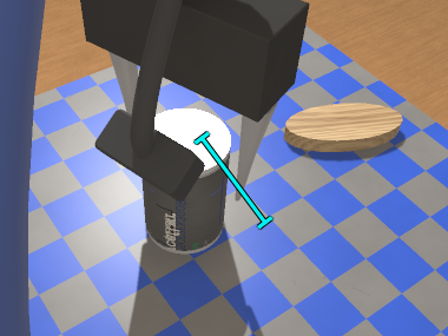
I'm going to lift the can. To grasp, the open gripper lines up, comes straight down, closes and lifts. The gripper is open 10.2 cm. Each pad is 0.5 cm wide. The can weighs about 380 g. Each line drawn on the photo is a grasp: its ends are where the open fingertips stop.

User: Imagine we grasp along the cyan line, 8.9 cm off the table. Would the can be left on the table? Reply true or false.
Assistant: true
